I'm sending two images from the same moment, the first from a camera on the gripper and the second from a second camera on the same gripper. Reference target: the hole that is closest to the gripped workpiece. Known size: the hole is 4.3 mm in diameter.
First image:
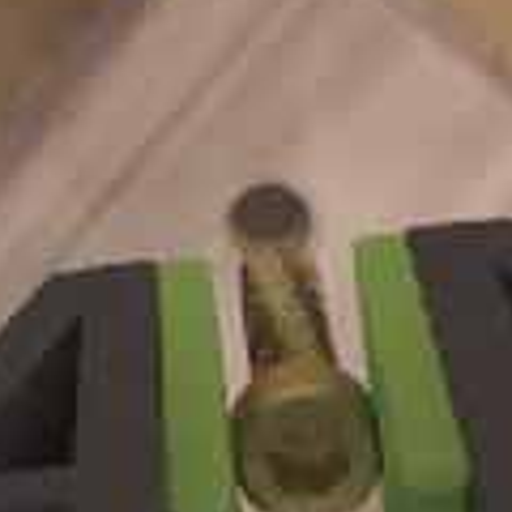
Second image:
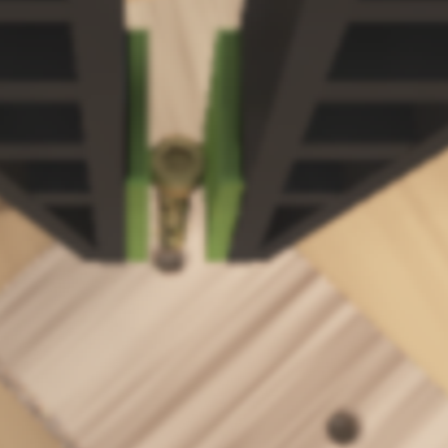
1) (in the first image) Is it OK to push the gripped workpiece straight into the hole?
Yes. It's lined up and straight, so guide it straight in.
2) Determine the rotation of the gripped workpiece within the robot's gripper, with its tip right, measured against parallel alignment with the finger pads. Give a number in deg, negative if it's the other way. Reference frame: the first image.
0
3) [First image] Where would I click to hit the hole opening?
(269, 228)
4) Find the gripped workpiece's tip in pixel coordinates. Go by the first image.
(278, 277)
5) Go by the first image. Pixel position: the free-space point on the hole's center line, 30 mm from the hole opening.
(302, 442)
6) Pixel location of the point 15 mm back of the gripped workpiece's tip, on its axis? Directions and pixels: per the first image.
(295, 383)
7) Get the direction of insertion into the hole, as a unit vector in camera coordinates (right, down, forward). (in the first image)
[0.03, -0.26, 0.96]
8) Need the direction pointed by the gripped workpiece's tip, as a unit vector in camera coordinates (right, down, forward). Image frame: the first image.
[0.03, -0.26, 0.97]
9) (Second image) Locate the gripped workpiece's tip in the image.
(171, 236)
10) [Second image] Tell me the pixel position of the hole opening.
(169, 256)
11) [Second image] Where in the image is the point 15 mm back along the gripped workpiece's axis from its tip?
(175, 191)
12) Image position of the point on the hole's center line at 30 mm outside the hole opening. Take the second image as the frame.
(176, 167)
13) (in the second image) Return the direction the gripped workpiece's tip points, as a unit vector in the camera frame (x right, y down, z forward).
[0.00, 0.30, 0.95]
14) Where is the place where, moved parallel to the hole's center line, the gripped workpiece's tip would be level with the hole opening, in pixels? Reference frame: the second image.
(169, 257)
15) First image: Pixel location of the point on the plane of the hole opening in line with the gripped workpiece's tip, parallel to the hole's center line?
(270, 228)
